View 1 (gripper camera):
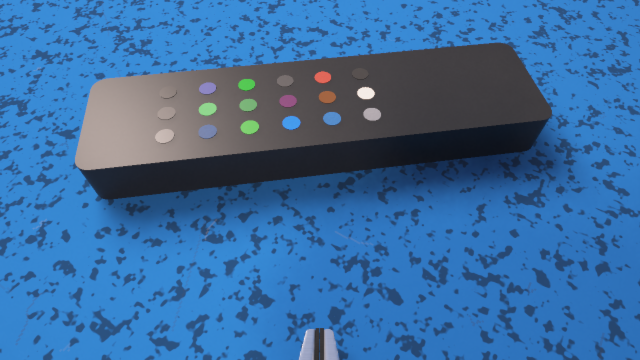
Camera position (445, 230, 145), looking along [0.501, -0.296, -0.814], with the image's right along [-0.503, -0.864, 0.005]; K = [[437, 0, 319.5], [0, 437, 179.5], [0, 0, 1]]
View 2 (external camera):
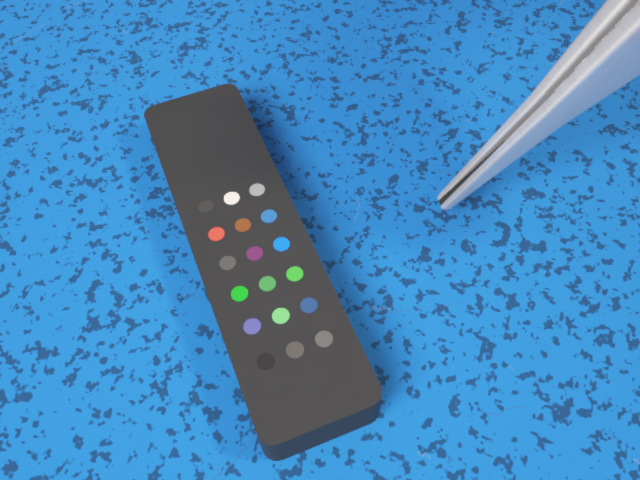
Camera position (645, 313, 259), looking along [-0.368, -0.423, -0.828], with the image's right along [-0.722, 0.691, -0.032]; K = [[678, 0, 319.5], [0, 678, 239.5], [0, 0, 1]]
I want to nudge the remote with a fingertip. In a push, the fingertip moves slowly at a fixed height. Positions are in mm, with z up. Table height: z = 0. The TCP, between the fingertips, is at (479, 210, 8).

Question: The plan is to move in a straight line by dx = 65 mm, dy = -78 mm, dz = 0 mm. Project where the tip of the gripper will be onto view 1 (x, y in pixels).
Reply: (399, 110)

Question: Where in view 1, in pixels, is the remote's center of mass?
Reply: (317, 115)

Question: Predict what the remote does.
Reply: It slides, and turns counterclockwise by about 15° (seen from above).

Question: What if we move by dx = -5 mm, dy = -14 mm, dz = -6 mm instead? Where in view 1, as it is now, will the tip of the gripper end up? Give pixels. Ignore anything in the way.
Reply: (364, 330)

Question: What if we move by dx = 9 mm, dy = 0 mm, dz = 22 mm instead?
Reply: (303, 282)

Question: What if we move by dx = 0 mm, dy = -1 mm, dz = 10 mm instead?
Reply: (323, 322)

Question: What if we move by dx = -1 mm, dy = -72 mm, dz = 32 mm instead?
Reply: (534, 179)
